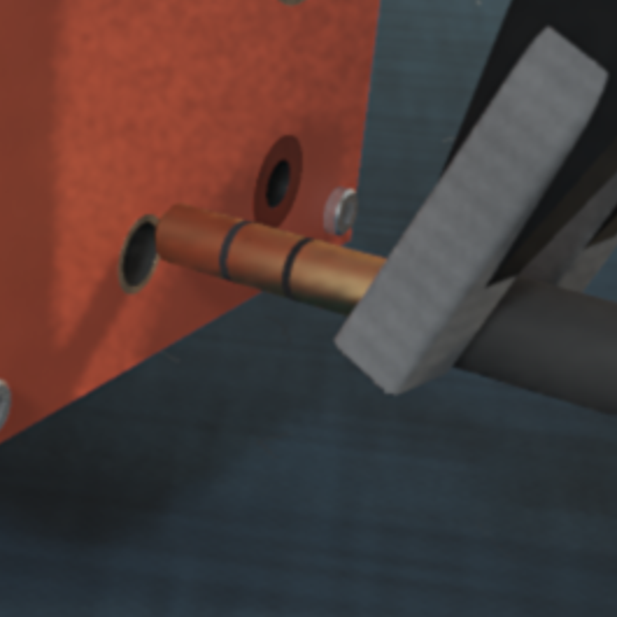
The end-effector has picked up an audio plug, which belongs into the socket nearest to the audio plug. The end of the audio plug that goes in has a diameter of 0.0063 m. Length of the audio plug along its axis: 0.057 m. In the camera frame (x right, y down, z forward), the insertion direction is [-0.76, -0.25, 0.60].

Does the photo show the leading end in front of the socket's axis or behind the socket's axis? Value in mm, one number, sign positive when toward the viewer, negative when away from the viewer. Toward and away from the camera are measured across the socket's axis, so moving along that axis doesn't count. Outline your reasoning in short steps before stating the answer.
Leading end at [167, 230], socket at [140, 254]
Gap along the axis ≈ 2.0 mm
Pushed straight in, it lands at [150, 226]
Its miss has a component of 2.1 px away from the viewer
Scale that way ≈ 4.45 px/mm
Offset = 2.1 / 4.45 = 0.5 mm
Answer: -0.5

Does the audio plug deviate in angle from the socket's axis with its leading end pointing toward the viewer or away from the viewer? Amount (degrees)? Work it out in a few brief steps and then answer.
If it were straight, the audio plug would be seen about 63° from end-on
It's seen about 55° from end-on
Its back end leans 63 - 55 = 8° toward the viewer, so its leading end points away from the viewer
Answer: 8 degrees away
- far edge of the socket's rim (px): [155, 258]
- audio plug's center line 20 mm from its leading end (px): [331, 277]
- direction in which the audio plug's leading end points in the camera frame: [-0.66, -0.24, 0.71]
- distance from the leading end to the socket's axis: 3.2 mm
